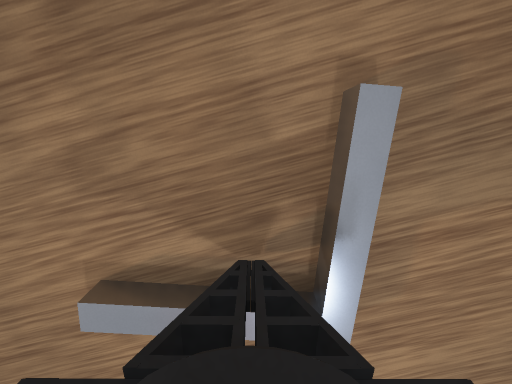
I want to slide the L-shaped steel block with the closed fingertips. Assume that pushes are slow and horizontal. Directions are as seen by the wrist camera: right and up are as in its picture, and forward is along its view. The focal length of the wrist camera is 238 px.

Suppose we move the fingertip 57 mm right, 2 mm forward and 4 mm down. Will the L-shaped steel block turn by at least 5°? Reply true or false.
false

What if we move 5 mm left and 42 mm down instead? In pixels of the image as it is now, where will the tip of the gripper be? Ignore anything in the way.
(240, 350)

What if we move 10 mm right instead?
(271, 265)
